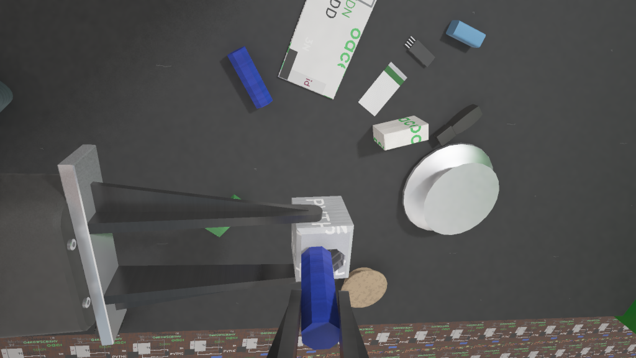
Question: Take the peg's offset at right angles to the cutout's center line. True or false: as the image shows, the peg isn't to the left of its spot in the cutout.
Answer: False

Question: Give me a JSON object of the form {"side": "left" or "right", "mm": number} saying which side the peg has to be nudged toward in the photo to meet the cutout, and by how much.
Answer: {"side": "right", "mm": 6.6}

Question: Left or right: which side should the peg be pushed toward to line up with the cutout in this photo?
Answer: right

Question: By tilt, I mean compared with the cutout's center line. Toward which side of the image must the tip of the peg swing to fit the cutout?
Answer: Left

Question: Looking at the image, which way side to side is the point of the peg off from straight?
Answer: Right

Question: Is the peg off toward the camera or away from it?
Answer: toward

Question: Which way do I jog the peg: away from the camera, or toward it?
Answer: away

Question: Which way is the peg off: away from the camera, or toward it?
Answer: toward
